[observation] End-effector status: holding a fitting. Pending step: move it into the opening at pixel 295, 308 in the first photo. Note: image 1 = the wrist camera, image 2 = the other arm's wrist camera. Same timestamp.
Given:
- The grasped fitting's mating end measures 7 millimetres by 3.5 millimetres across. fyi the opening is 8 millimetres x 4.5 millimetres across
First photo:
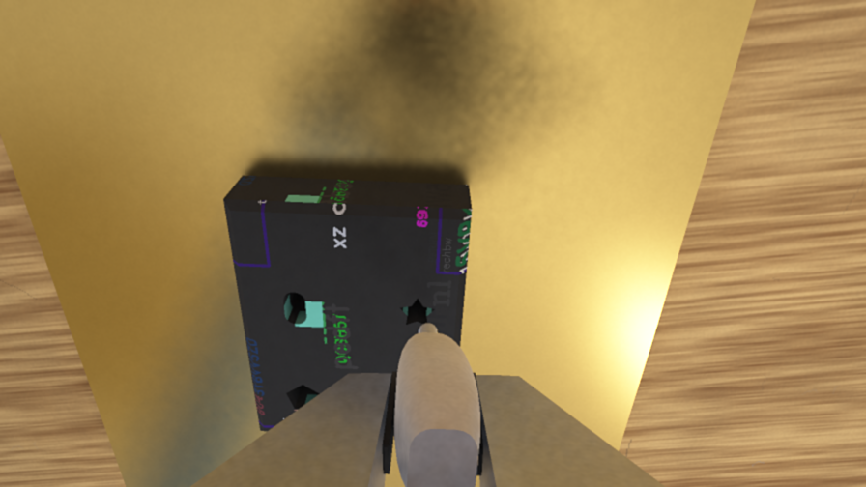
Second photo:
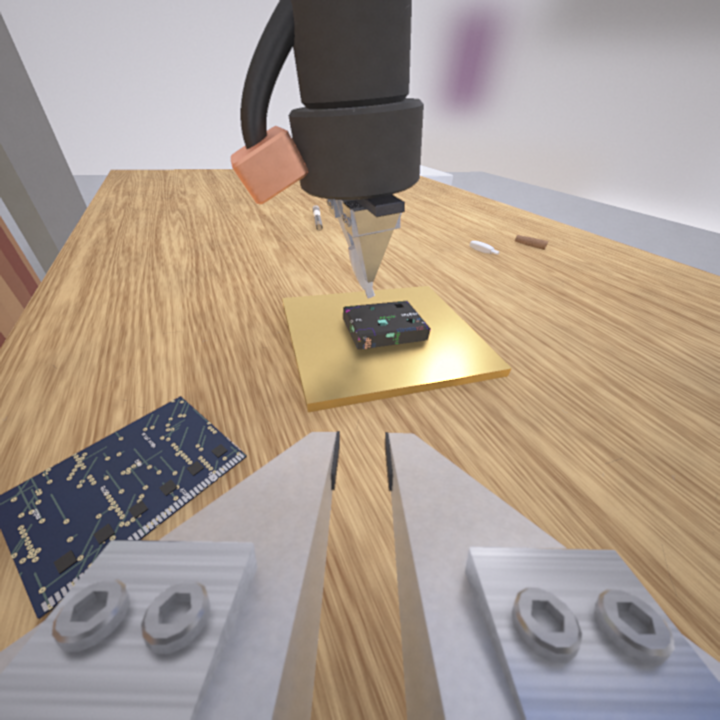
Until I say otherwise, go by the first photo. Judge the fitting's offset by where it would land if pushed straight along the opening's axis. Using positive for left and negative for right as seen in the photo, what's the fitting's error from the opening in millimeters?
-26.4 mm

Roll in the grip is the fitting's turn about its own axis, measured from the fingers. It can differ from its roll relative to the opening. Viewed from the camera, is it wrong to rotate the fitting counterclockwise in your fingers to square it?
No

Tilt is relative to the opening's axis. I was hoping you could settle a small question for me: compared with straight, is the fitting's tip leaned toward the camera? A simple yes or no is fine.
No

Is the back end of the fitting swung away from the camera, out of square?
No

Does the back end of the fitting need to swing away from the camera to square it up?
Yes

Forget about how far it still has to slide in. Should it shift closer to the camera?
No

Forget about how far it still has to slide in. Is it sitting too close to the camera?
Yes

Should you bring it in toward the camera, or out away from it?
Out away from it
